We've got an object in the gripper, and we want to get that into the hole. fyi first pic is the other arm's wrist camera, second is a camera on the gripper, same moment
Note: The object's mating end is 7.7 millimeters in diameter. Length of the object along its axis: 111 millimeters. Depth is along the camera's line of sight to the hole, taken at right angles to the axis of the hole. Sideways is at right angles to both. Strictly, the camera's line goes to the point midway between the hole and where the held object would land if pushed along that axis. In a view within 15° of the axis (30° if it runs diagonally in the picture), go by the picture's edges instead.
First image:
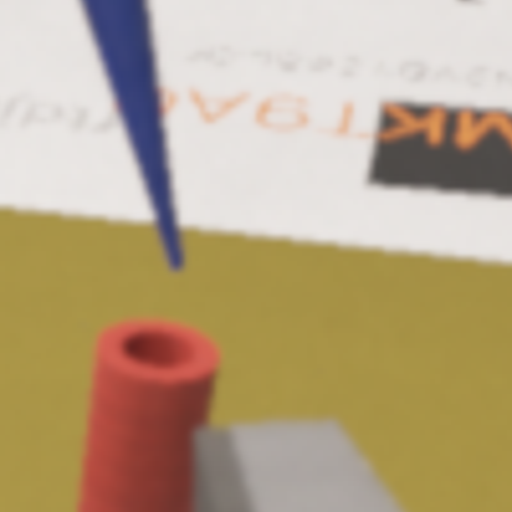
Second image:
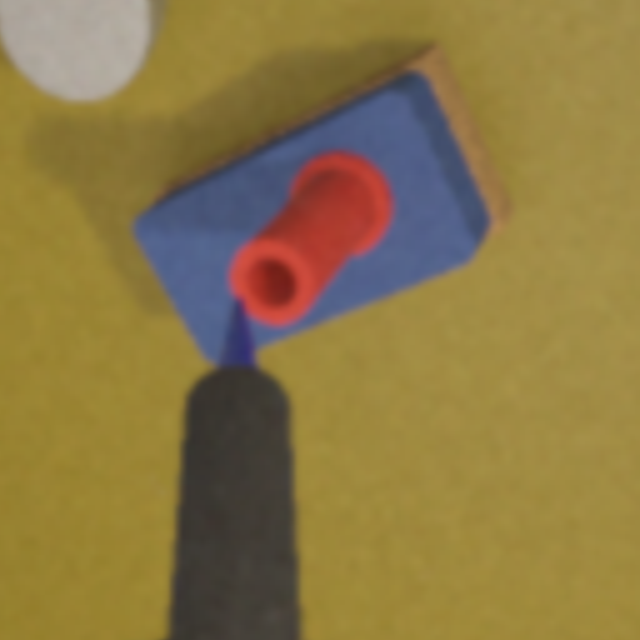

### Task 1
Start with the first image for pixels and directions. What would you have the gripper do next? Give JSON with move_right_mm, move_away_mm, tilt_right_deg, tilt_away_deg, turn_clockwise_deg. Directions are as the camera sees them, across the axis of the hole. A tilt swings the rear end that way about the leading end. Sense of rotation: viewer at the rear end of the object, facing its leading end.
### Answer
{"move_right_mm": -0.9, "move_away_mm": 1.6, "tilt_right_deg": 20, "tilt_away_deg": -5, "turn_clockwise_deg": 0}
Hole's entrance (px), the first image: (158, 349)
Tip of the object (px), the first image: (178, 267)
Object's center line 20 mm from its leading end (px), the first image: (133, 76)
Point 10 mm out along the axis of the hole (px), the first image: (169, 263)
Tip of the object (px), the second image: (239, 301)
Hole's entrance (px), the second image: (271, 283)
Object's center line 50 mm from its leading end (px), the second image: (236, 486)
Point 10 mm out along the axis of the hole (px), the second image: (248, 309)
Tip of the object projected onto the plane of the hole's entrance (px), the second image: (264, 273)
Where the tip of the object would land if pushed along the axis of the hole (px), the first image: (165, 357)
